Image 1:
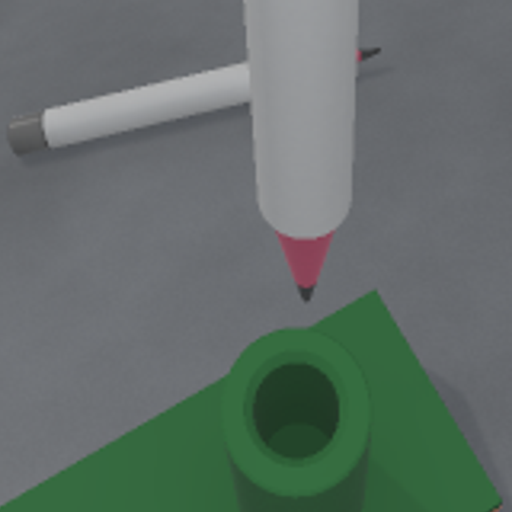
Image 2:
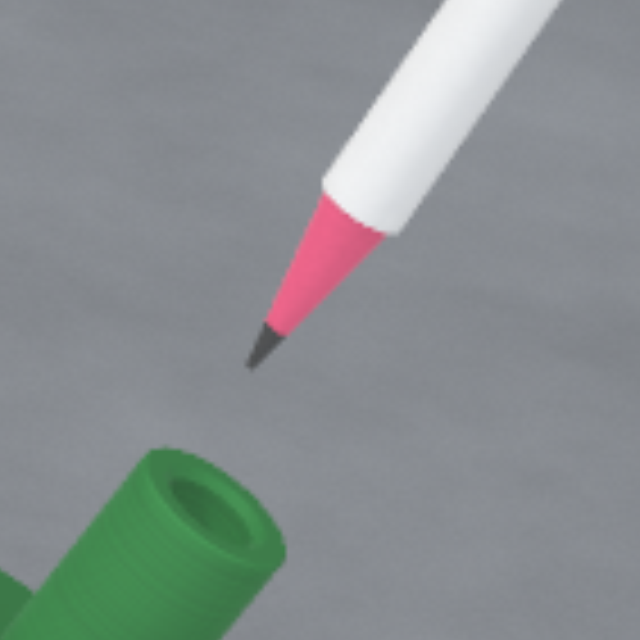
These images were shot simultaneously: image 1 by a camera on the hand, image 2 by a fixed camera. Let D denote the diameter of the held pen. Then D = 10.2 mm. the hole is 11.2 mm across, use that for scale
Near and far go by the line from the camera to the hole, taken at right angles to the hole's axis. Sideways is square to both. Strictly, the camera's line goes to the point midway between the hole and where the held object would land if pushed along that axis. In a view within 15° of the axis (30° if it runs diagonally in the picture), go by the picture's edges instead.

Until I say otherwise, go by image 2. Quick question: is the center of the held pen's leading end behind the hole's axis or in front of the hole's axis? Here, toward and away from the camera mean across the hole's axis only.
behind
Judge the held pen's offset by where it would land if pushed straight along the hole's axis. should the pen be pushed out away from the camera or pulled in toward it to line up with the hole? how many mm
pulled in toward the camera, 3.9 mm
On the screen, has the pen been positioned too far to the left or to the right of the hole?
It has been positioned too far to the left.
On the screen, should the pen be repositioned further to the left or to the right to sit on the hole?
It should be repositioned further to the right.
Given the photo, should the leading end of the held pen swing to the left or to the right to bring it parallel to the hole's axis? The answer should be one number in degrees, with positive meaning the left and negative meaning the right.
4
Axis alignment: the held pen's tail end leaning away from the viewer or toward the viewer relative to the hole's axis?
away
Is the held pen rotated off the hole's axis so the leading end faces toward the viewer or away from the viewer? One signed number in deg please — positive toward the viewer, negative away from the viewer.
2
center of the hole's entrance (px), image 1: (296, 406)
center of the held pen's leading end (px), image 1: (306, 298)
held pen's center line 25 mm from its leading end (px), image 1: (304, 184)
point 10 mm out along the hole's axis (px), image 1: (294, 377)
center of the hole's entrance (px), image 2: (216, 505)
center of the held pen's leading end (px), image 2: (250, 366)
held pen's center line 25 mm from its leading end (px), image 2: (371, 191)
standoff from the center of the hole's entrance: 14.2 mm
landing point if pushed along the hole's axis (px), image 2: (177, 458)
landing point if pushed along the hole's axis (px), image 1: (307, 343)
